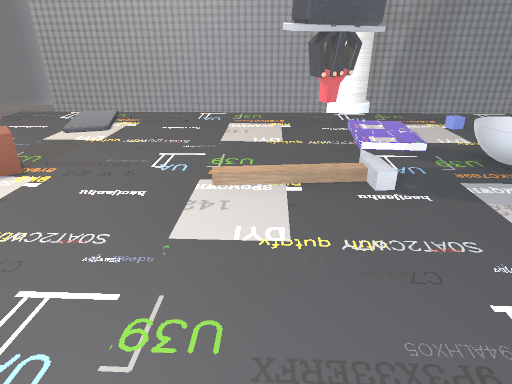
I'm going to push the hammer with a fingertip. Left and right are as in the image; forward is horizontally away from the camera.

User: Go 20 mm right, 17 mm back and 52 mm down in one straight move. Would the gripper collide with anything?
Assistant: No.
